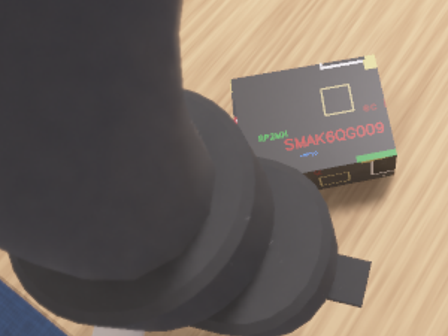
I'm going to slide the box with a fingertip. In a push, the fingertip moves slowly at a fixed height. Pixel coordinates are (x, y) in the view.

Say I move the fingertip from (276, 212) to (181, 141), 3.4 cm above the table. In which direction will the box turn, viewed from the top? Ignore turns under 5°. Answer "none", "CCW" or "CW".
CW
